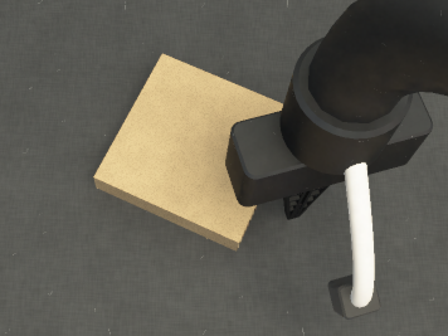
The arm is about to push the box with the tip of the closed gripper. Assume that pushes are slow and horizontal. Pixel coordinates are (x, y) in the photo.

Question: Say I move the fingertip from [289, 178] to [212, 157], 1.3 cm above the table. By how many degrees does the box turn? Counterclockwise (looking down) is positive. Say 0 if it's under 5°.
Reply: 0
